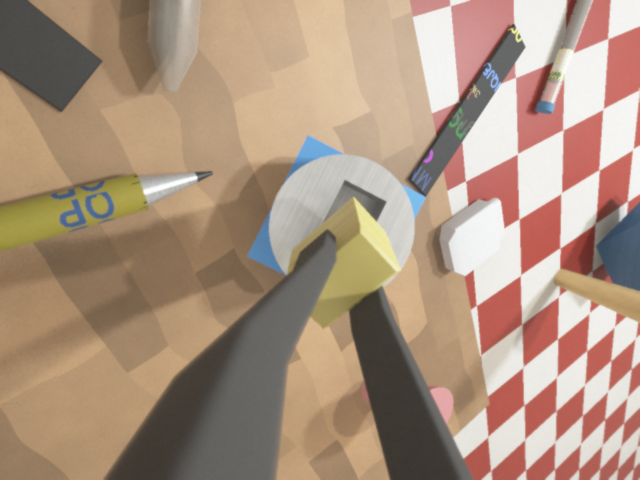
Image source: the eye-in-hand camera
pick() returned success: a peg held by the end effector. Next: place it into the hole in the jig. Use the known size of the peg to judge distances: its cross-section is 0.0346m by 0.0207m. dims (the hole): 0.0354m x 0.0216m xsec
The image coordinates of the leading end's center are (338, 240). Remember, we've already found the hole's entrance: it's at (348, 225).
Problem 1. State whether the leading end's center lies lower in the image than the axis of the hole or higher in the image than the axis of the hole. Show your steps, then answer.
Leading end at (338, 240), hole at (348, 225)
Gap along the axis ≈ 10.0 mm
Pushed straight in, it lands at (335, 238)
Its miss has a component of 12.4 px down in the image
Scale that way ≈ 2.22 px/mm
Offset = 12.4 / 2.22 = 5.6 mm
Answer: lower

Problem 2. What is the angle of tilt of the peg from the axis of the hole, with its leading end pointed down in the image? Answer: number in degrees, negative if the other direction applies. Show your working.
Leading end at (338, 240)
30 mm back along its center line: (340, 269)
If it were straight, that would be at (348, 246)
The difference has a component of 23.0 px down in the image
At about 2.79 px/mm, that's 23.0 / 2.79 = 8.2 mm
Its rear end leans asin(8.2 / 30) = 16° that way, so its leading end points up in the image
Answer: -16

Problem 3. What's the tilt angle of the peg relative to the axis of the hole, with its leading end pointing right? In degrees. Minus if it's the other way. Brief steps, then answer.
Leading end at (338, 240)
30 mm back along its center line: (340, 269)
If it were straight, that would be at (348, 246)
The difference has a component of 7.2 px left
At about 2.79 px/mm, that's 7.2 / 2.79 = 2.6 mm
Its rear end leans asin(2.6 / 30) = 5° that way, so its leading end points right
Answer: 5

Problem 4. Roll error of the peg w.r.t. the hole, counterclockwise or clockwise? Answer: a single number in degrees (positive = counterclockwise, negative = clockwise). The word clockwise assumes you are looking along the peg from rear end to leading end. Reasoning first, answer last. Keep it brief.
Across its leading end, its midline runs from (310, 263) to (367, 215)
Matched to the hole, that would run from (321, 270) to (356, 207)
So it's rolled about 20° clockwise
Answer: -20

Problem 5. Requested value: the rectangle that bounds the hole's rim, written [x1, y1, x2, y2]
[308, 179, 387, 271]

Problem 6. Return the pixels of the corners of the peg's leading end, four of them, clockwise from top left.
(296, 248), (352, 200), (381, 231), (324, 277)

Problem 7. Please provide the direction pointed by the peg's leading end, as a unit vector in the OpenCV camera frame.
[0.02, -0.34, 0.94]
